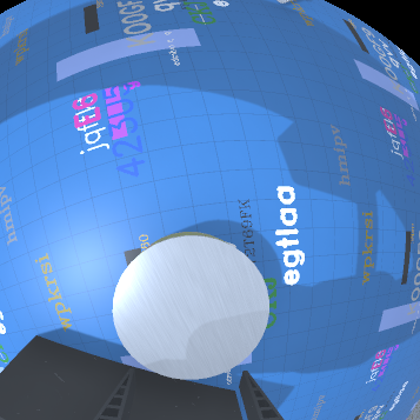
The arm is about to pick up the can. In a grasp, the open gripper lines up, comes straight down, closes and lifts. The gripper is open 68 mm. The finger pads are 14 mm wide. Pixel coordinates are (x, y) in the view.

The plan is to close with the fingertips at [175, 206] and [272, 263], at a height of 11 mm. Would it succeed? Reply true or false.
false
